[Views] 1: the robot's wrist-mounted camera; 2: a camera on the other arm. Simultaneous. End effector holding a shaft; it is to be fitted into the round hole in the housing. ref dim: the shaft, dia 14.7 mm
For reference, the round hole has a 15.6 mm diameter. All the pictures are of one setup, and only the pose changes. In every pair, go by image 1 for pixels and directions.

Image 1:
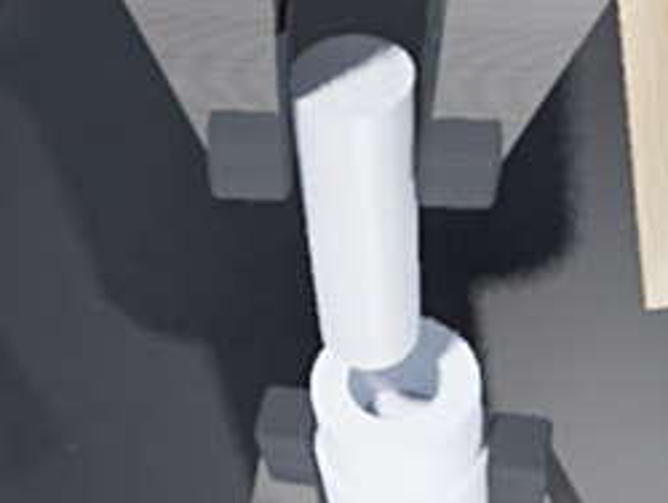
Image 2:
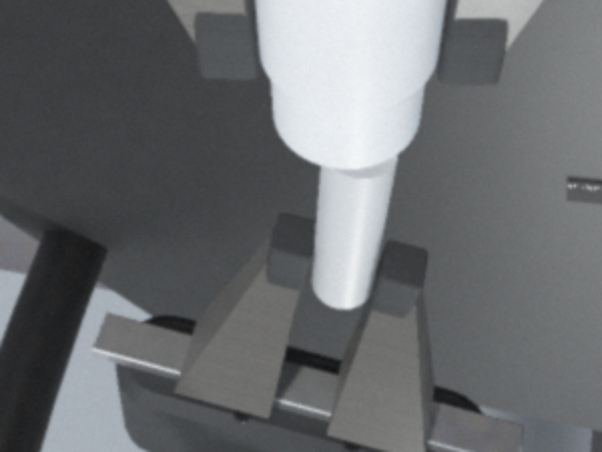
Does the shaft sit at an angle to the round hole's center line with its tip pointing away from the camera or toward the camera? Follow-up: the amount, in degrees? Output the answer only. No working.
Away, 2 degrees

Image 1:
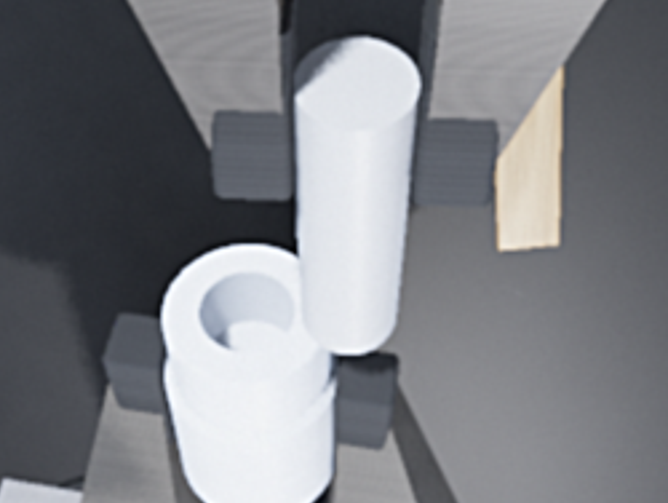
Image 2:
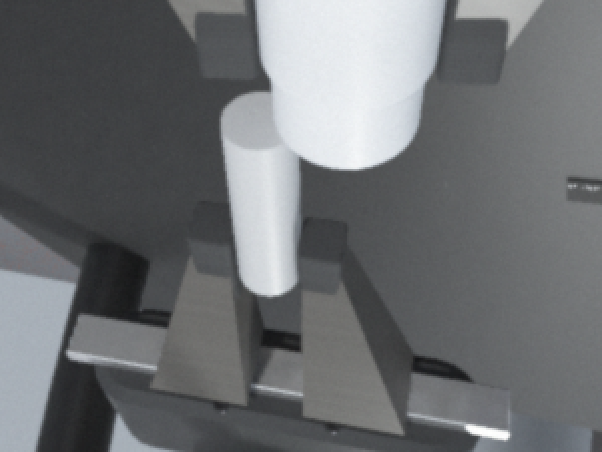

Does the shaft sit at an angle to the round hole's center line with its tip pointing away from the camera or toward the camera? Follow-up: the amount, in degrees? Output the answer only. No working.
Away, 3 degrees

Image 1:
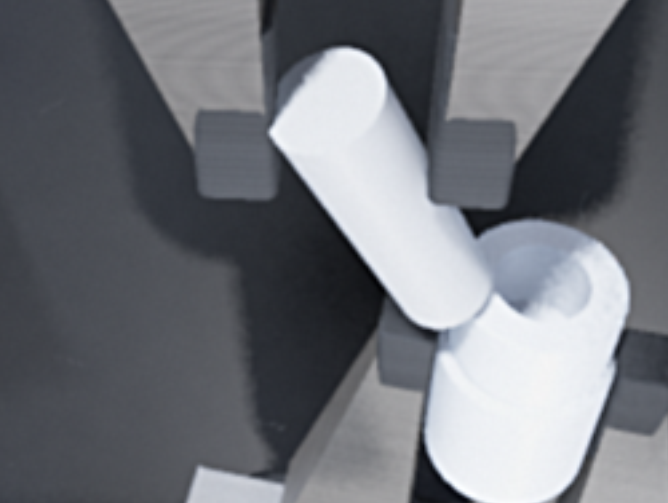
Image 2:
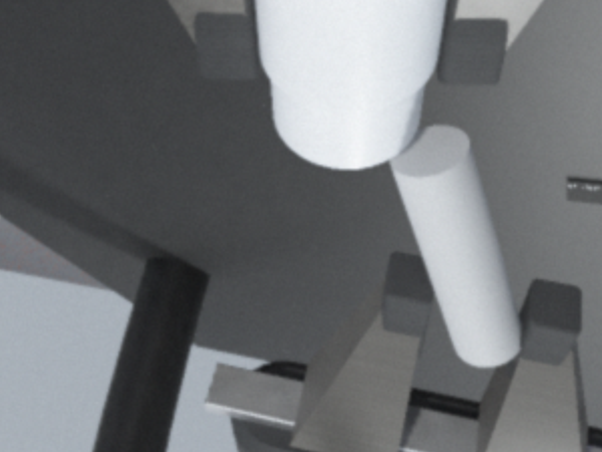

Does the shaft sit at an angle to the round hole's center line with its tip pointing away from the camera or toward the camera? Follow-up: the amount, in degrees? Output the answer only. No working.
Away, 17 degrees

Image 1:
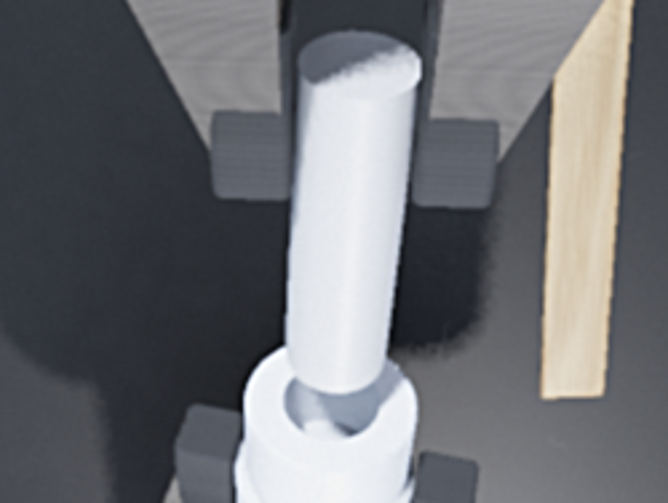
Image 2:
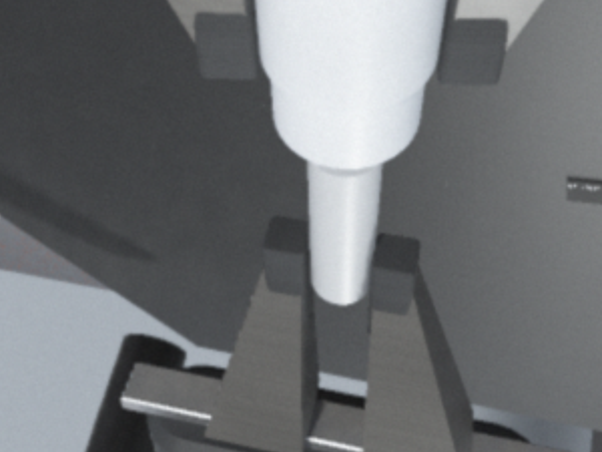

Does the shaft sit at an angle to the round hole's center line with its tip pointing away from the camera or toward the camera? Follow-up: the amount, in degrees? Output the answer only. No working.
0 degrees

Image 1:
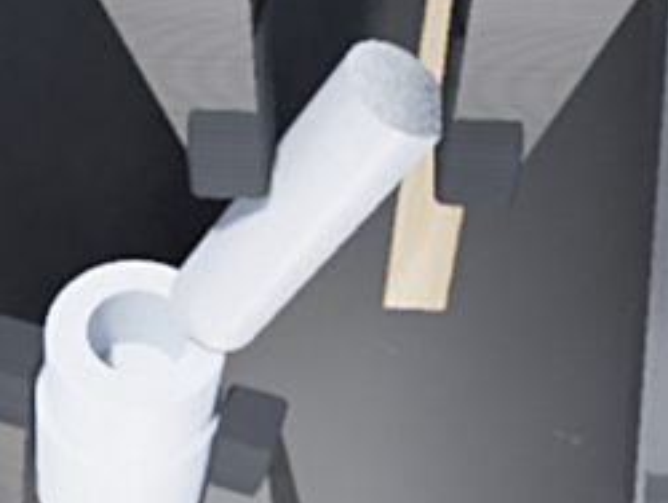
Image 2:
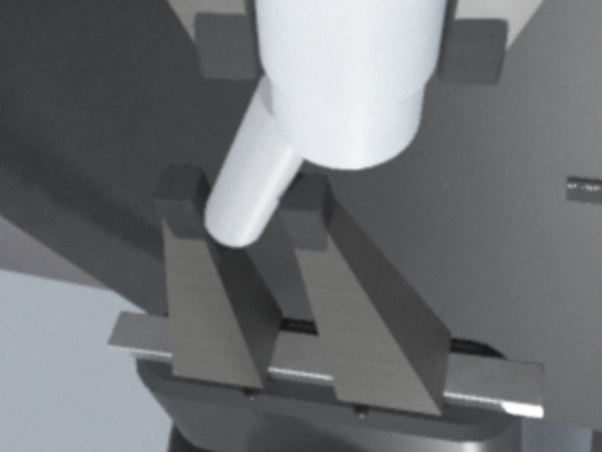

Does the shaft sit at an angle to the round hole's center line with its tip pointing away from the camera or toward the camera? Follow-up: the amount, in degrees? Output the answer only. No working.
0 degrees

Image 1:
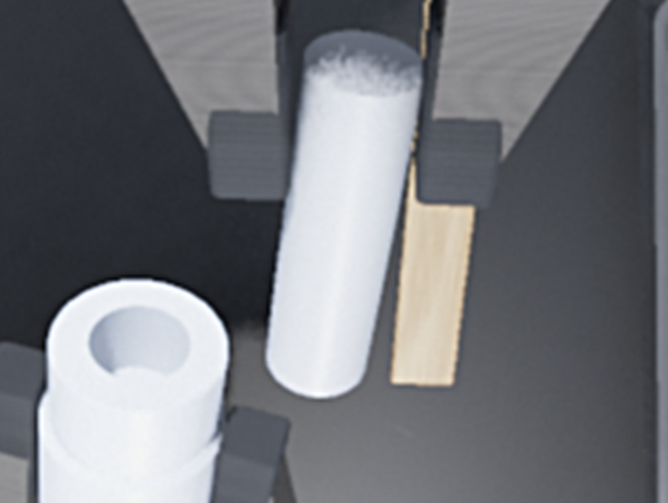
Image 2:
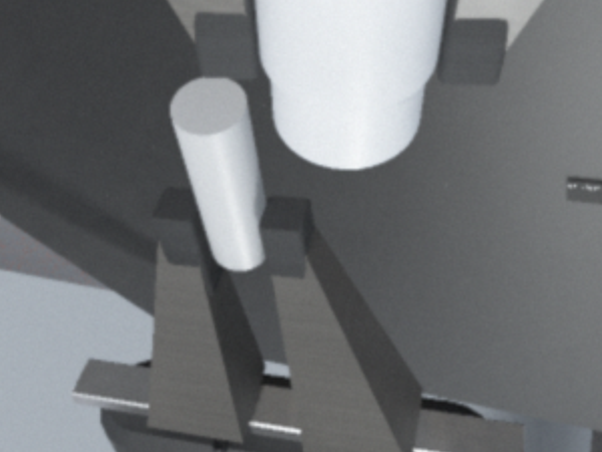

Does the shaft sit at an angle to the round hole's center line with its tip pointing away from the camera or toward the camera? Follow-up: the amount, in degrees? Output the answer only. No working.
Toward, 1 degree
